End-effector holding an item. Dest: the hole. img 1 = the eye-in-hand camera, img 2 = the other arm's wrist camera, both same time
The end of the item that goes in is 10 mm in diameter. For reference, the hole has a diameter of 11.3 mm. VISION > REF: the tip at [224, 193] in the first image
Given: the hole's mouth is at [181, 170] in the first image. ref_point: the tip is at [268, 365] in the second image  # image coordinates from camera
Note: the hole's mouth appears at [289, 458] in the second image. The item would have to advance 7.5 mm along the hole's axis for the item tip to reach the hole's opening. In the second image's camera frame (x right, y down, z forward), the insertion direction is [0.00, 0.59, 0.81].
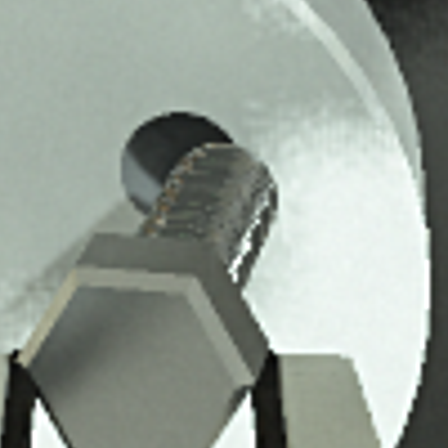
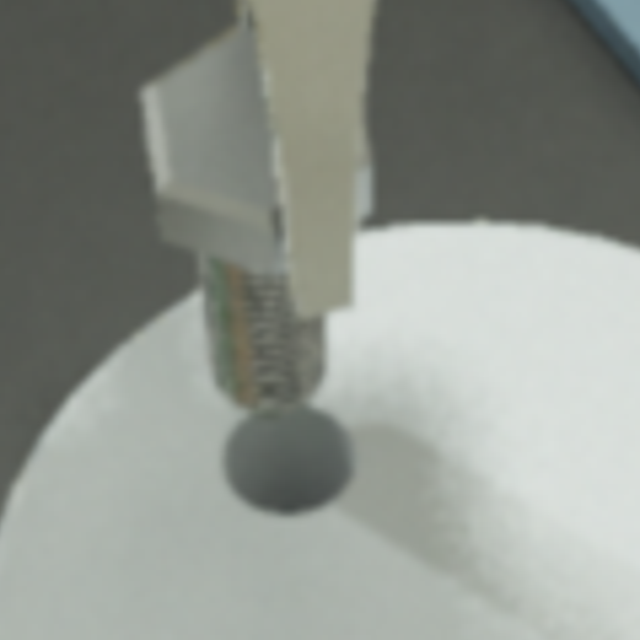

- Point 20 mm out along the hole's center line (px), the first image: [162, 254]
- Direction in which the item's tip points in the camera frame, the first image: [0.21, -0.20, 0.96]
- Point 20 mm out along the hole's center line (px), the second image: [280, 319]
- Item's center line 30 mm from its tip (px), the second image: [258, 178]
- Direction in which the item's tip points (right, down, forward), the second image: [-0.01, 0.49, 0.87]
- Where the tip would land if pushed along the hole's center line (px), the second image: [272, 416]
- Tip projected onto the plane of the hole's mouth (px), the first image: [229, 164]
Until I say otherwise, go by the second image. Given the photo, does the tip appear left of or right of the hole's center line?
Left
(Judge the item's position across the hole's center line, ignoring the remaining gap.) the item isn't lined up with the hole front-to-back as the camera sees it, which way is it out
back, away from the camera
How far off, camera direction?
4 mm too far from the camera.
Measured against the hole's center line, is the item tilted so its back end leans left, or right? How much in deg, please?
Right, 0.4°
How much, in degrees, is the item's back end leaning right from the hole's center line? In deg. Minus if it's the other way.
0.4
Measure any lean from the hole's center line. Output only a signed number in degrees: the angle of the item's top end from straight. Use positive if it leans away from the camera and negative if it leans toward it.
-6.8
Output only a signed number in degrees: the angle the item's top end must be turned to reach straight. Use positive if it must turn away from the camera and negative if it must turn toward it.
6.8
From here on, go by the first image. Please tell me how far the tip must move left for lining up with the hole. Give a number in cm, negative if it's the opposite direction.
0.4
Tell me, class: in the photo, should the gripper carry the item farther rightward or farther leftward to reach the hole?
It should carry it farther leftward.
